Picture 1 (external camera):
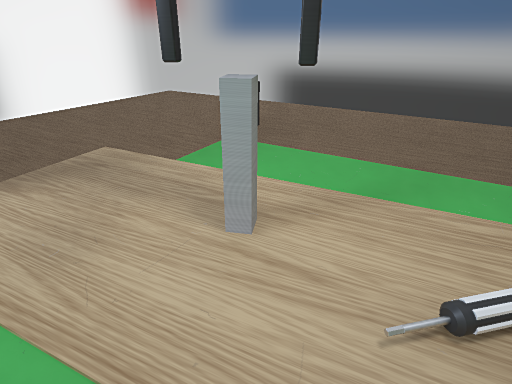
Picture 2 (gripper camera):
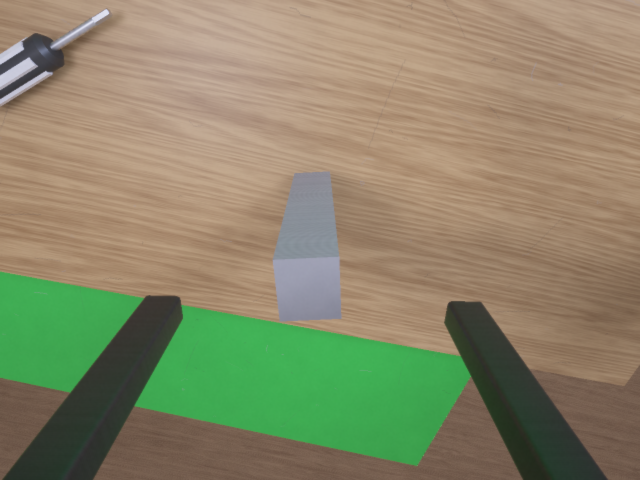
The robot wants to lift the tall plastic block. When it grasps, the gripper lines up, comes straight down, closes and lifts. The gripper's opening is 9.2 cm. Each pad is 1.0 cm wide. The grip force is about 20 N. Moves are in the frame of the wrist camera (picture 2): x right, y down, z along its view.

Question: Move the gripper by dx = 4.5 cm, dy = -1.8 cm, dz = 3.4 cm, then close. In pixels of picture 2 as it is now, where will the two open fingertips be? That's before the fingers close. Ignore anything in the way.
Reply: [312, 252] and [519, 256]

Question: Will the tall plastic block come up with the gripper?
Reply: No.
